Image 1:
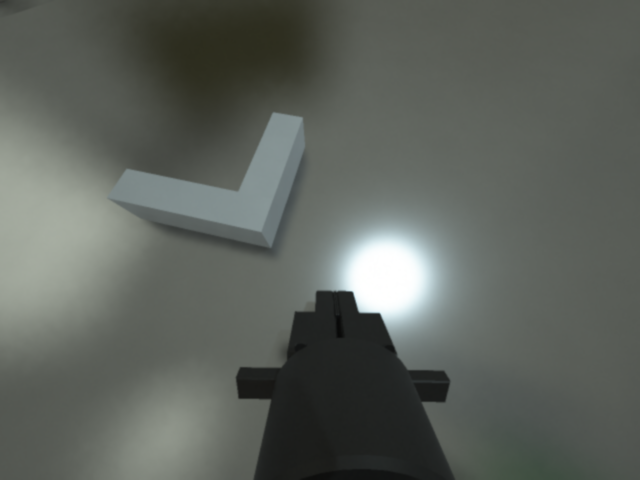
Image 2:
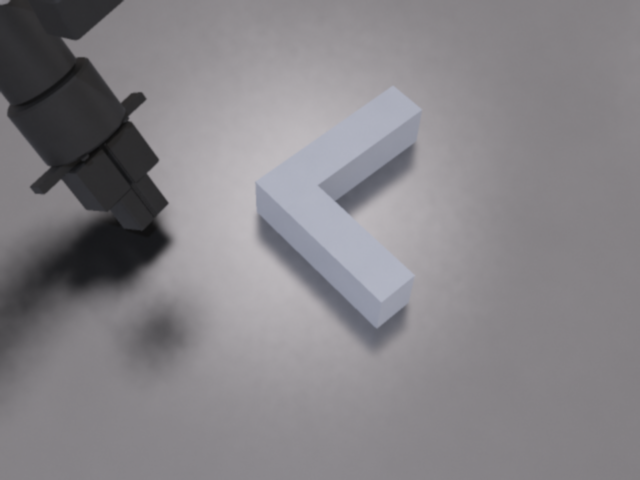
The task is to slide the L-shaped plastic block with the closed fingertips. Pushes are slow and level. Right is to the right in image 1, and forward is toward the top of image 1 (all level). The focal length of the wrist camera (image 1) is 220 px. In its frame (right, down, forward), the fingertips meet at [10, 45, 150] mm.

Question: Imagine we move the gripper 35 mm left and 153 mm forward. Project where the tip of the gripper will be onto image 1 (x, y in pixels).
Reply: [293, 135]

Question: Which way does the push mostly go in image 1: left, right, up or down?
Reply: up

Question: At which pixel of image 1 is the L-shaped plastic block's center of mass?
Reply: [234, 190]

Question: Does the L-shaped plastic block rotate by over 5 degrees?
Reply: Yes
